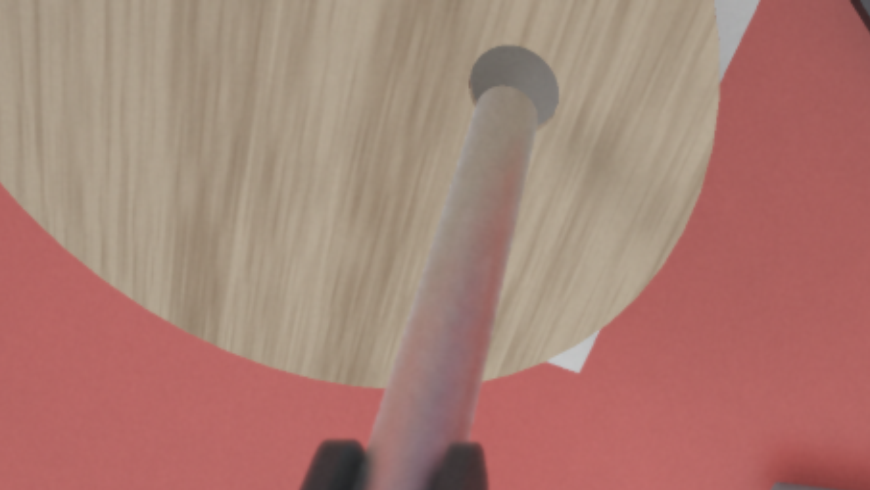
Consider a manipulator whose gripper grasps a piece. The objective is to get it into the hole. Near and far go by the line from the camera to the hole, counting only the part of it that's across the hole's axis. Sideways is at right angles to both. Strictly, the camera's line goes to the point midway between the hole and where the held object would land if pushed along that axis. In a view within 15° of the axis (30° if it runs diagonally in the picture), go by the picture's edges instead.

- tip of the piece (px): [506, 117]
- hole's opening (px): [514, 91]
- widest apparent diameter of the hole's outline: 95 px
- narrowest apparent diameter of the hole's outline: 84 px
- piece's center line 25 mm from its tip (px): [481, 212]
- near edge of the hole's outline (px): [526, 48]
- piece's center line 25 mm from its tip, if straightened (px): [480, 212]
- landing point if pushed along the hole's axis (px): [516, 80]
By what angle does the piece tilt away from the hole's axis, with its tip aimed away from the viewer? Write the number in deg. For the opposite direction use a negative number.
0
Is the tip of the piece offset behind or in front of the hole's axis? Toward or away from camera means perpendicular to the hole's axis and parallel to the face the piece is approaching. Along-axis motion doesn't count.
in front
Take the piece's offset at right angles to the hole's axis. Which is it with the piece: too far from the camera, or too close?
Too close to the camera, 1.7 mm.
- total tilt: 0 degrees
